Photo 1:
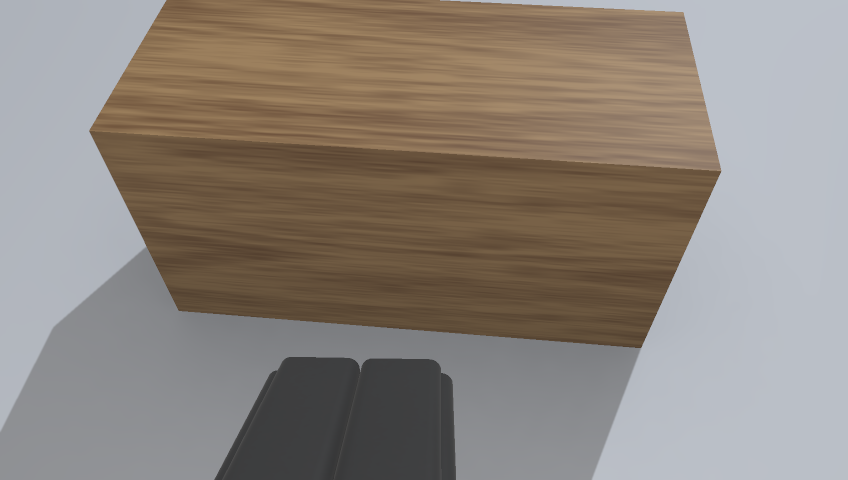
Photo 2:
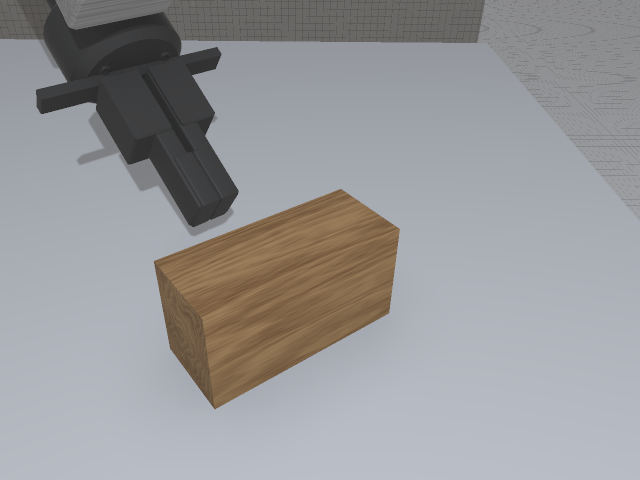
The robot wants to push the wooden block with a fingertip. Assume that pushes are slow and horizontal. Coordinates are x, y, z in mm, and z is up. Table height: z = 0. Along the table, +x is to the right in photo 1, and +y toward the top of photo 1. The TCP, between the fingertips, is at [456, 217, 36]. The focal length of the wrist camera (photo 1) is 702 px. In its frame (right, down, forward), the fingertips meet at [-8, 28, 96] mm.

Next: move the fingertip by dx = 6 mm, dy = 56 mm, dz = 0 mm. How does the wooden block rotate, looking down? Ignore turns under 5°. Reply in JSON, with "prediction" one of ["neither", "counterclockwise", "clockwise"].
{"prediction": "neither"}
